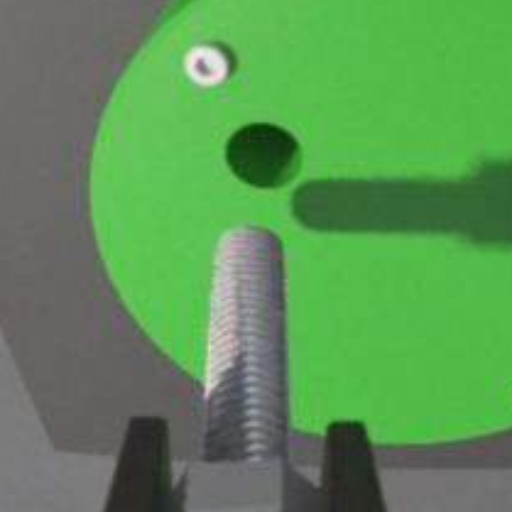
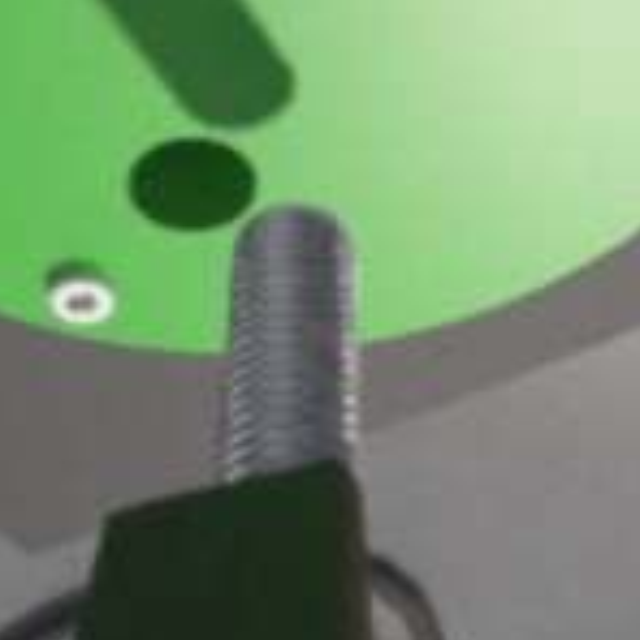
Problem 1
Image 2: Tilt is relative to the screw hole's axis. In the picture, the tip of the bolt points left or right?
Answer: right
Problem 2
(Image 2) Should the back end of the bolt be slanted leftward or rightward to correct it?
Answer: It should be slanted rightward.
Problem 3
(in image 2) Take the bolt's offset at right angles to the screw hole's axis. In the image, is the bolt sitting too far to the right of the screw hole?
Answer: Yes
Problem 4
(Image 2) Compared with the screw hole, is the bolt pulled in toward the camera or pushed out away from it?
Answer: Pulled in
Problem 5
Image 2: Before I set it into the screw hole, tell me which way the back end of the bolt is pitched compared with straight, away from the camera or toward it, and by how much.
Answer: Toward the camera by 7°
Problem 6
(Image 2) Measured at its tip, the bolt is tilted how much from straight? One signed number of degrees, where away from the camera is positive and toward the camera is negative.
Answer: +7°
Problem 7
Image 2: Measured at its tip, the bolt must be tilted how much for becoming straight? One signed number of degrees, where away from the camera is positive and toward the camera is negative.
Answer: -7°
